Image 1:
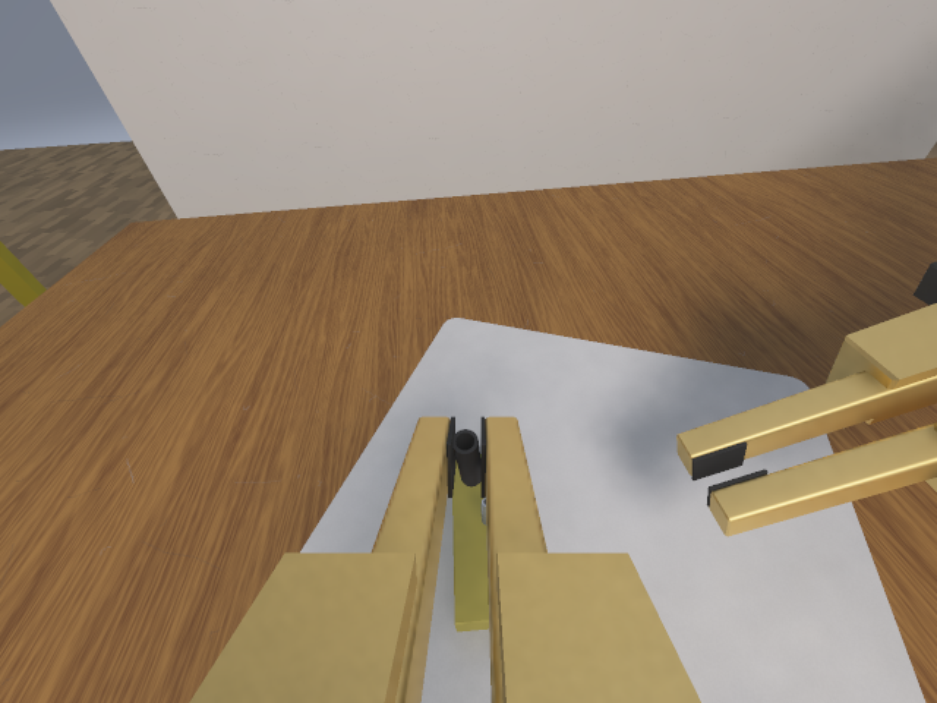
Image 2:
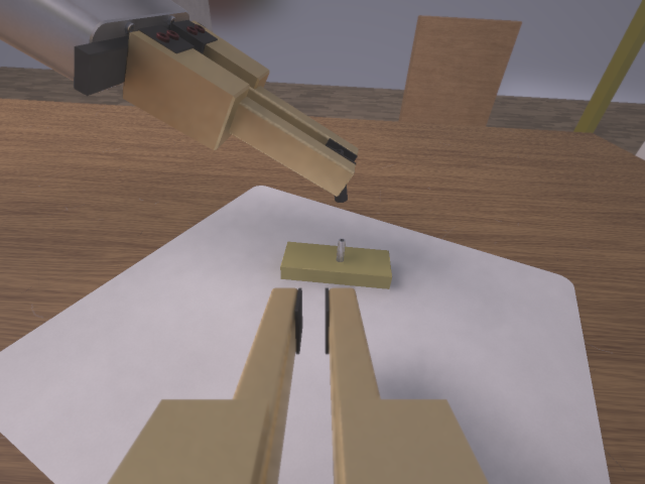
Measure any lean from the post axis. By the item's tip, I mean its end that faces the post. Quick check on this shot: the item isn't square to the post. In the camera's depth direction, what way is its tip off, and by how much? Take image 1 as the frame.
Away from the camera, 10.2°

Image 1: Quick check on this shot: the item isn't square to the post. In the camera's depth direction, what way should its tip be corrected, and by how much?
Toward the camera, 10.2°

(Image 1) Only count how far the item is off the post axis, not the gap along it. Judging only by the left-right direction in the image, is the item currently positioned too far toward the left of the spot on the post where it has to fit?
Yes

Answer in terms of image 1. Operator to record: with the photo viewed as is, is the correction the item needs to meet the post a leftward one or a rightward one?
Rightward

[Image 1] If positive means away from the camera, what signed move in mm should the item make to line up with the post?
+2.7 mm
